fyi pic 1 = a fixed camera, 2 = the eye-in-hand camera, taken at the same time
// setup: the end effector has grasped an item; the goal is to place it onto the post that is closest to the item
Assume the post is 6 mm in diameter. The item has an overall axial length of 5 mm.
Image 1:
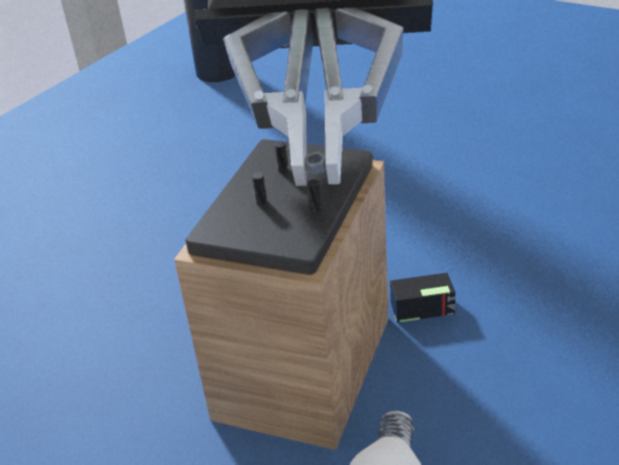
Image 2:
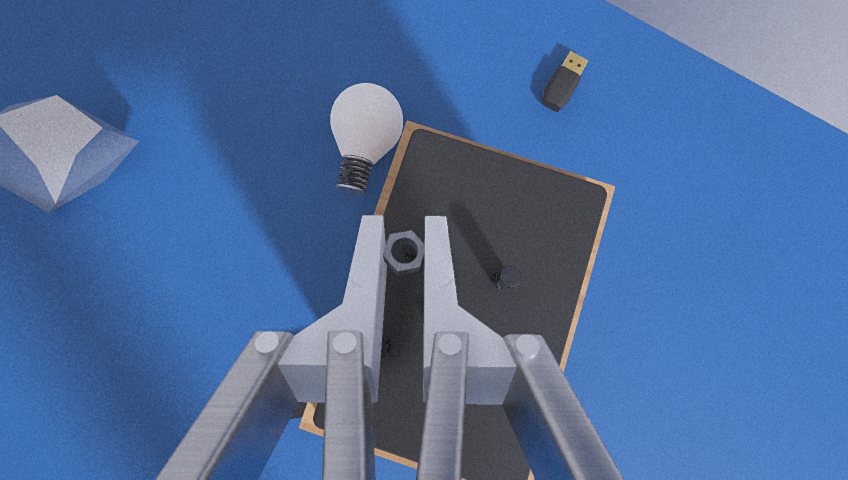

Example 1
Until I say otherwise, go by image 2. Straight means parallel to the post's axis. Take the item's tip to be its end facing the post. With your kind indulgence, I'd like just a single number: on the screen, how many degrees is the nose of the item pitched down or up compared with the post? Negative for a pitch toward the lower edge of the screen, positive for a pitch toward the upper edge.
-8°

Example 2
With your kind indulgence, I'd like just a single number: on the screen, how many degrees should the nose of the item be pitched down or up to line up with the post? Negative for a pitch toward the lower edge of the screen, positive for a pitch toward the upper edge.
+8°

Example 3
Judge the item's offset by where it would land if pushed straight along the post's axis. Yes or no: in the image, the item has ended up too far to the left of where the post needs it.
Yes

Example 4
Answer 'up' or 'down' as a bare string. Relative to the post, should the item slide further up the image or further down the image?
up

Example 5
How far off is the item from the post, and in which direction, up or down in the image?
3.8 mm down
